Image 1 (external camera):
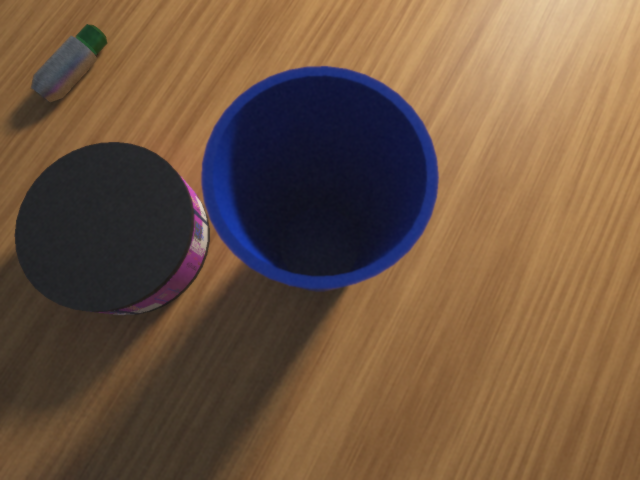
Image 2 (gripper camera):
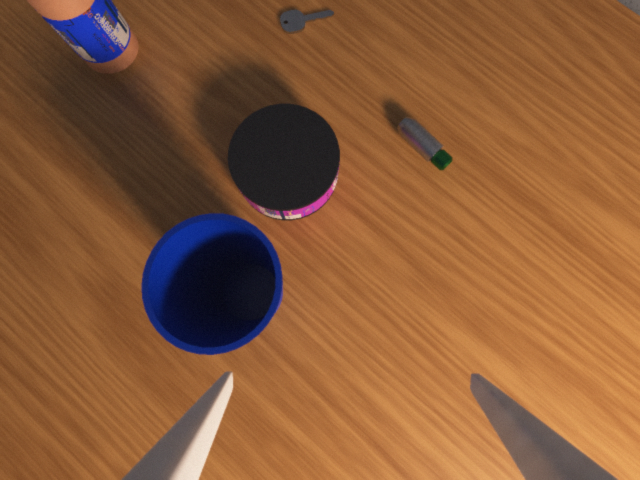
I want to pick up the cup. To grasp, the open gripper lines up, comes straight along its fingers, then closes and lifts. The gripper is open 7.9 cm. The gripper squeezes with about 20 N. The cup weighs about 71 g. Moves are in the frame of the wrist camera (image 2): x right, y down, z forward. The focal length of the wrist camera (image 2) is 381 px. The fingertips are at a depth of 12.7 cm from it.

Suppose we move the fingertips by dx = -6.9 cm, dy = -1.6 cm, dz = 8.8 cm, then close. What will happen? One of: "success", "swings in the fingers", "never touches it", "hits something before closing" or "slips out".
success

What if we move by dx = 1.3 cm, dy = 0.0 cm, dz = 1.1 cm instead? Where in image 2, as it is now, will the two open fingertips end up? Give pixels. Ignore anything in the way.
(275, 368) and (494, 370)

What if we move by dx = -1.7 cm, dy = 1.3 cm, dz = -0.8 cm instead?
(172, 430) and (424, 432)
